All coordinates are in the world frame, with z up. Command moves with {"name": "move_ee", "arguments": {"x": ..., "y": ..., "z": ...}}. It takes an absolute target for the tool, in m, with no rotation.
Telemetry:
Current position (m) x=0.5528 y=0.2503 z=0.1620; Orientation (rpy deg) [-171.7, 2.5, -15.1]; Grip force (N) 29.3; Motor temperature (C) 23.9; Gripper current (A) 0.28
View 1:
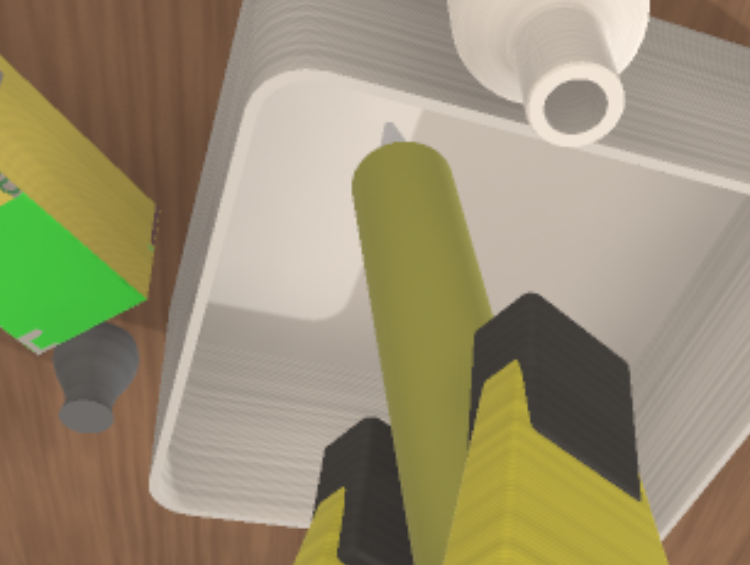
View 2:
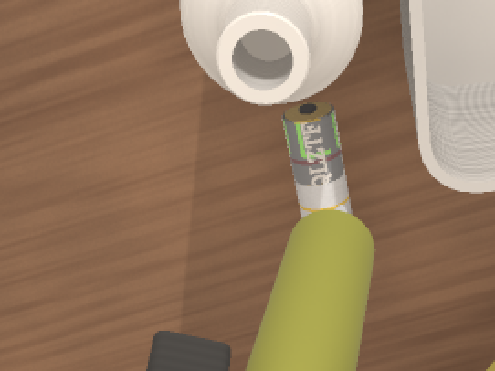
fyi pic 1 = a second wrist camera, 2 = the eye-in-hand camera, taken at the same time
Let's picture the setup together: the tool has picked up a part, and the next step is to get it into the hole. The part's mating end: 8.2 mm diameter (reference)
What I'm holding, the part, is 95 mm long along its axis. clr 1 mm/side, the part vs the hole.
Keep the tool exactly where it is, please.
{"name": "move_ee", "arguments": {"x": 0.5528, "y": 0.2503, "z": 0.1620}}

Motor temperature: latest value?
23.9 C
